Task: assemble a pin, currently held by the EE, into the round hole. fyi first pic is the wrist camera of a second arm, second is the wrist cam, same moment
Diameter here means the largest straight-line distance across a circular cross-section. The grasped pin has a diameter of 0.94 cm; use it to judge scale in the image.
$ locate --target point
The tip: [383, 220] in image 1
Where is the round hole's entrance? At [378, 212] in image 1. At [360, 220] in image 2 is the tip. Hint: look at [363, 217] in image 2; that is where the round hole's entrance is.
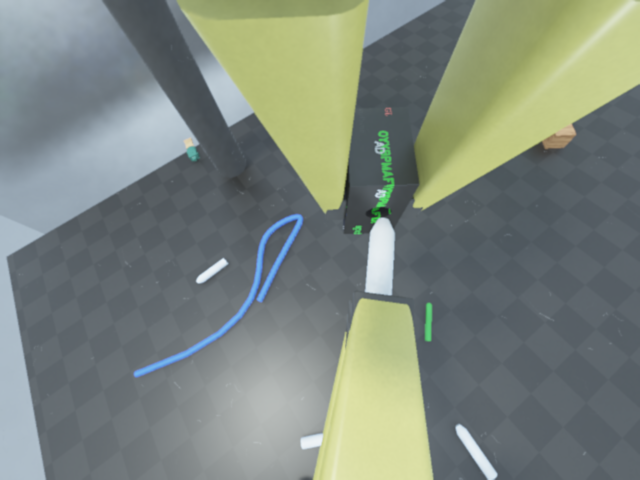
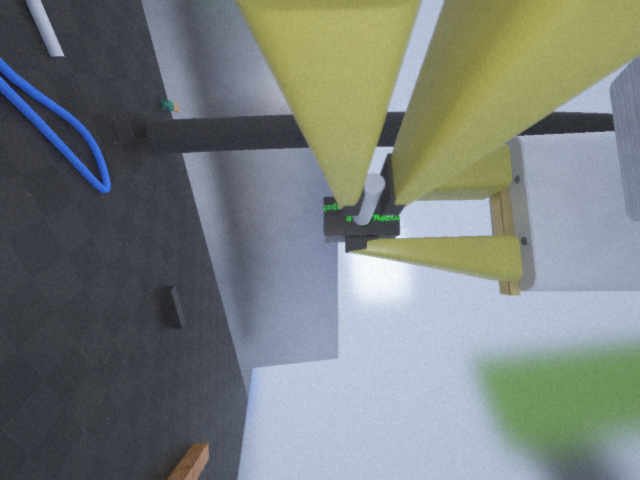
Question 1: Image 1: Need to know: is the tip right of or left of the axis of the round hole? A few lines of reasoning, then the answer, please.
Tip at [383, 220], round hole at [378, 212]
Gap along the axis ≈ 2.5 mm
Pushed straight in, it lands at [382, 214]
Its miss has a component of 4.3 px right
Scale that way ≈ 2.51 px/mm
Offset = 4.3 / 2.51 = 1.7 mm
So: Right
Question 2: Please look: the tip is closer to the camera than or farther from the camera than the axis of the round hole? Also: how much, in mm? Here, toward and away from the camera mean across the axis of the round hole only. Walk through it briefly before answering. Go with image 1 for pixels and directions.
Image 1: tip at [383, 220], round hole at [378, 212]
Image 2: tip at [360, 220], round hole at [363, 217]
Let g be the gap along the axis, d the offset away from image 1's camera, and s the offset to the right in image 1
s ≈ 1.7 mm
In image 1 it looks 3.3 mm out along the axis: 0.91 g + 0.42 d = 3.3
In image 2 it looks -2.3 mm out along the axis: 0.25 g - 0.69 d - 0.68 s = -2.3
Solving: g = 2.5 mm, d = 2.5 mm
So: Farther, 2.5 mm
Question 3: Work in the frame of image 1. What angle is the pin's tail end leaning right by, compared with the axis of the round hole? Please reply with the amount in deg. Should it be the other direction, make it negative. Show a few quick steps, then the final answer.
Tip at [383, 220]
20 mm back along its center line: [380, 267]
If it were straight, that would be at [388, 268]
The difference has a component of 7.9 px left
At about 2.67 px/mm, that's 7.9 / 2.67 = 3.0 mm
Its tail end leans asin(3.0 / 20) = 9° that way, so its tip points right
So: -9
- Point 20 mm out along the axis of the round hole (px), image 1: [382, 260]
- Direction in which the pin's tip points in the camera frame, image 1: [0.14, -0.93, 0.34]
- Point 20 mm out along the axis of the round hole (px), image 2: [368, 209]
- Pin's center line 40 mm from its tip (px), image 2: [371, 188]
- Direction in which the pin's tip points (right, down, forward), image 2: [0.03, 0.28, 0.96]
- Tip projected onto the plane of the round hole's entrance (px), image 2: [360, 221]
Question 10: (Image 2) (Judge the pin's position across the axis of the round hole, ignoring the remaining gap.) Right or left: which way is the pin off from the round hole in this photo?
It's off to the left.
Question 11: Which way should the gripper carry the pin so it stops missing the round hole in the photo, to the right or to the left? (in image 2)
It should carry it to the right.
